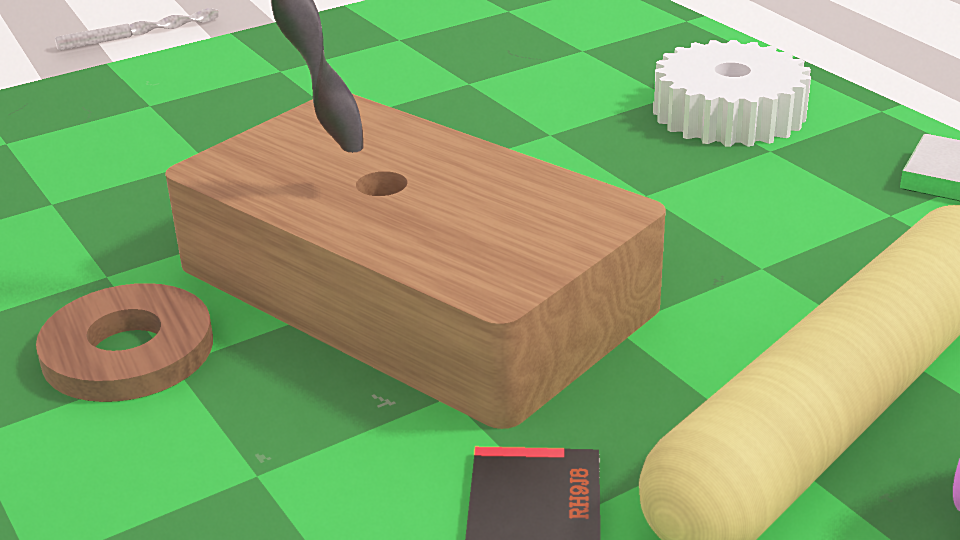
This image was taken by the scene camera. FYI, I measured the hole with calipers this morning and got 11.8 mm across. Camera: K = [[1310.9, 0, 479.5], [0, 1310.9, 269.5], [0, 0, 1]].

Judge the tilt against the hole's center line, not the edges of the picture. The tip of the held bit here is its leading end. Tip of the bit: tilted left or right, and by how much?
Right by 17°

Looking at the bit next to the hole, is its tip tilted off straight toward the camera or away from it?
Its tip is tilted off toward the camera.

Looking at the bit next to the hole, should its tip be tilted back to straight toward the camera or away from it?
Its tip should be tilted back away from the camera.

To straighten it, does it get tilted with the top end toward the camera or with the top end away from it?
Top toward

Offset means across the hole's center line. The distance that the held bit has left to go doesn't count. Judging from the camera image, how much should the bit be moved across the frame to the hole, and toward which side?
6 mm toward the right

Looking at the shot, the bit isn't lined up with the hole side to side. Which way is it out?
Left

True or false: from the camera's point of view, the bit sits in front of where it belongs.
True
